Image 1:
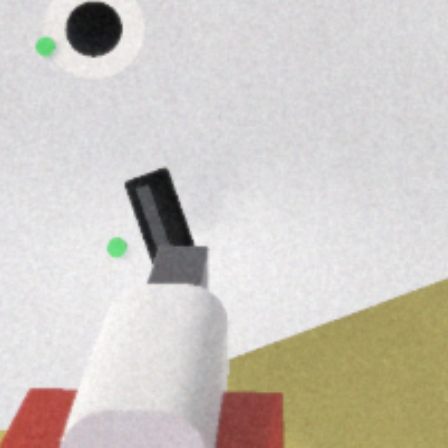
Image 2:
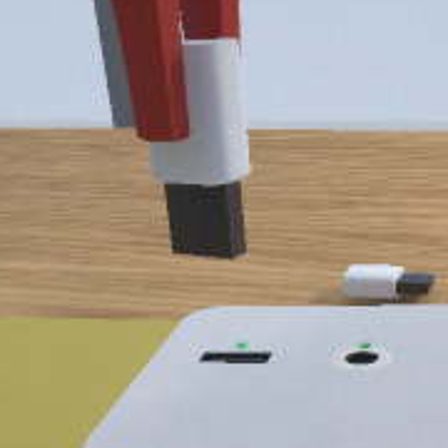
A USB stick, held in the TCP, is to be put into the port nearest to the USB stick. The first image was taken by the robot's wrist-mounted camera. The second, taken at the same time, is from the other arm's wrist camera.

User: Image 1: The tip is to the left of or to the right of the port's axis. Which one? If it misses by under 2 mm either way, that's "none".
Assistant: right
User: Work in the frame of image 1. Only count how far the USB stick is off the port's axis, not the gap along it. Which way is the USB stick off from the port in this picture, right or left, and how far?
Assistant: Right, 3.1 mm
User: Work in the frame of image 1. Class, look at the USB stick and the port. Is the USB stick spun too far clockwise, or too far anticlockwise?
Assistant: clockwise
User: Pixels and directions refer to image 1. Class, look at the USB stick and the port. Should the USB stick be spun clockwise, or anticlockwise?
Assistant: anticlockwise
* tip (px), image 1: (182, 311)
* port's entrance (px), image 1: (164, 229)
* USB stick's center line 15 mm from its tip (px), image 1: (162, 396)
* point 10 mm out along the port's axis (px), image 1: (156, 266)
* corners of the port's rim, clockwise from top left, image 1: (123, 181), (167, 165), (206, 276), (162, 293)
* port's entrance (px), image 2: (235, 357)
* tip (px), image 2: (209, 253)
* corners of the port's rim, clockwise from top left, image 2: (204, 351), (272, 352), (266, 363), (197, 362)
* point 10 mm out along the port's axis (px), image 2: (229, 302)
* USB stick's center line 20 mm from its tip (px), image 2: (195, 124)
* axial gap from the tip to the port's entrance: 1.93 cm
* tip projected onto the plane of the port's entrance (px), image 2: (222, 363)
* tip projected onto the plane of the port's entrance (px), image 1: (194, 234)
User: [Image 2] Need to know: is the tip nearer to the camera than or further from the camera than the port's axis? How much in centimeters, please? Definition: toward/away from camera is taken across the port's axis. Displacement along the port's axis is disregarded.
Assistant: 0.21 cm nearer
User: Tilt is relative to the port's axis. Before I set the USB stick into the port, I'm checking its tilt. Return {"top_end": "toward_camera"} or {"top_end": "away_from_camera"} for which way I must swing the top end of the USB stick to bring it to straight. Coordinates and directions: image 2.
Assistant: {"top_end": "toward_camera"}
